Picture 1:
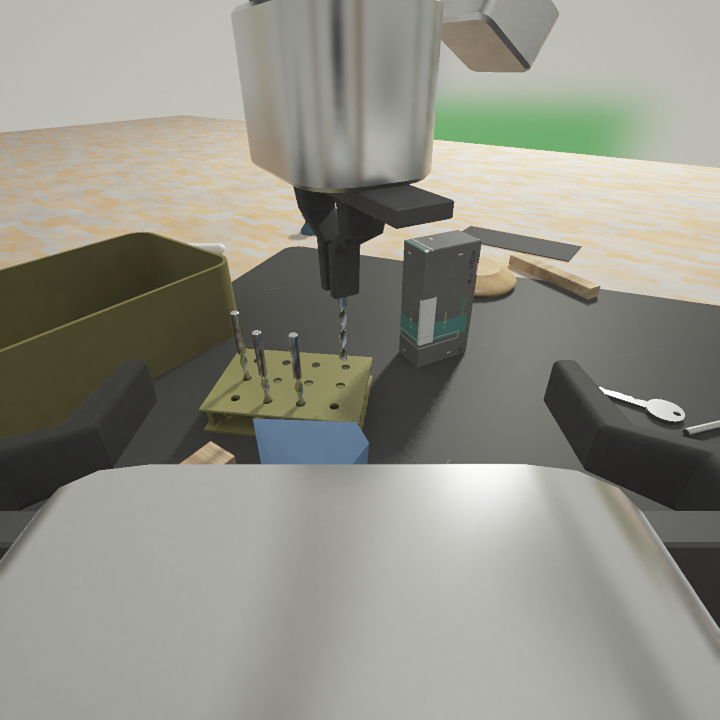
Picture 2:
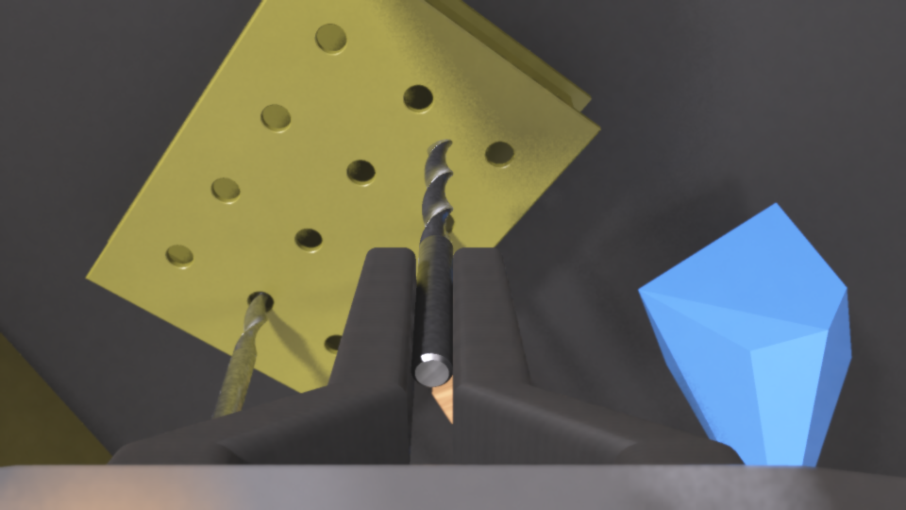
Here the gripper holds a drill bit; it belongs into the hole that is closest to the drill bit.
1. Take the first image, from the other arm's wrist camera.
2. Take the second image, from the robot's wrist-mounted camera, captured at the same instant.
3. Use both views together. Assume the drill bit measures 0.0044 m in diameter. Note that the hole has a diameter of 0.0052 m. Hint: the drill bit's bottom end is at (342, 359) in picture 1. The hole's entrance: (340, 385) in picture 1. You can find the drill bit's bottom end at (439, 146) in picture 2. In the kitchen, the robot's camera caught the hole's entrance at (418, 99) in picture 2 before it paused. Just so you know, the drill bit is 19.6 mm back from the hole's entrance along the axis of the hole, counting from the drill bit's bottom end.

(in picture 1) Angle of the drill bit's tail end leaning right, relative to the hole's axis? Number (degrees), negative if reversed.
1.3

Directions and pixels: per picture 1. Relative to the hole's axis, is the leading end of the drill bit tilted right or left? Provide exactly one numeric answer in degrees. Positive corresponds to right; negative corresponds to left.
-1.3

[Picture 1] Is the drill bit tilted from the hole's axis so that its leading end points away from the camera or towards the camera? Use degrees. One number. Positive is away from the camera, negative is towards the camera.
-0.6

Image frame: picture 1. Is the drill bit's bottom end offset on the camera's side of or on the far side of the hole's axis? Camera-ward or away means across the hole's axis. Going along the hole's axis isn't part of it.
Camera's side

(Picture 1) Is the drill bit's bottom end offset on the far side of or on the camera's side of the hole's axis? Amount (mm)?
Camera's side, 3.4 mm

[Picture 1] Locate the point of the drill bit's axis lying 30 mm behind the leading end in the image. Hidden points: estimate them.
(342, 308)

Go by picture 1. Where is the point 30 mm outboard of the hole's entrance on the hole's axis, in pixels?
(338, 339)

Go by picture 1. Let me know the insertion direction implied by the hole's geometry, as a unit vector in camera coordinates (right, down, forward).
[0.01, 0.83, 0.56]

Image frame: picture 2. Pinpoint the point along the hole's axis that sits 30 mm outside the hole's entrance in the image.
(411, 180)

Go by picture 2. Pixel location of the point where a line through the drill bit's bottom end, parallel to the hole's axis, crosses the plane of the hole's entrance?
(441, 97)

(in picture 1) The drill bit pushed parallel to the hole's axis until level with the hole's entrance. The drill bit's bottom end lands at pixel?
(344, 389)

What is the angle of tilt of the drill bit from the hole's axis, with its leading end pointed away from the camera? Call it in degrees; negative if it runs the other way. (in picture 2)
1.4
